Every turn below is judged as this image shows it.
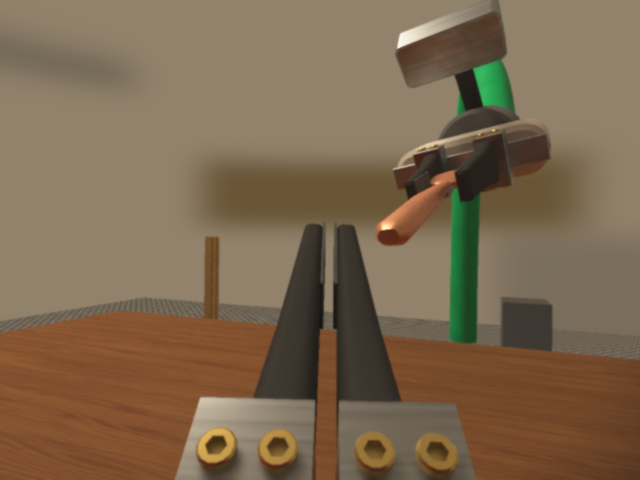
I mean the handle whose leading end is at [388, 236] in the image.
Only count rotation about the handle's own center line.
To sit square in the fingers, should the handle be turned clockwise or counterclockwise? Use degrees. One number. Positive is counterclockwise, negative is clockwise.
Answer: +3

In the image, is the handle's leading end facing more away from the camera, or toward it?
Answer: Toward
